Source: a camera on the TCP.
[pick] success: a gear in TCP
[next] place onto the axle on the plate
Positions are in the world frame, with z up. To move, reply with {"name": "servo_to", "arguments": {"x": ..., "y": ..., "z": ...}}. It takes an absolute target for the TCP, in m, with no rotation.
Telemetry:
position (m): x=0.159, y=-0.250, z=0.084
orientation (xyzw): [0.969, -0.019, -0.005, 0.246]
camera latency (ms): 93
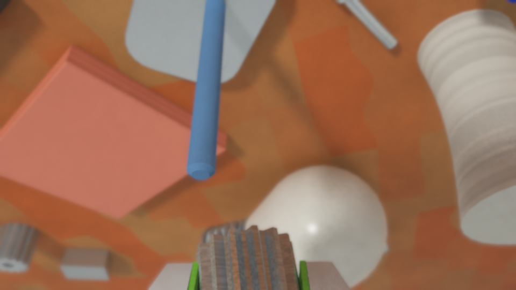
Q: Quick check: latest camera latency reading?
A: 93 ms
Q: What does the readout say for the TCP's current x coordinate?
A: 0.159 m
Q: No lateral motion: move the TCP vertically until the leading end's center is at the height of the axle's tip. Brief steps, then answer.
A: Now at x=0.159, y=-0.250, z=0.084
Move by x=0.000, y=0.000, z=-0.010
x: 0.159 + 0.000 = 0.159
y: -0.250 + 0.000 = -0.250
z: 0.084 - 0.010 = 0.074
Final answer: {"name": "servo_to", "arguments": {"x": 0.159, "y": -0.250, "z": 0.074}}
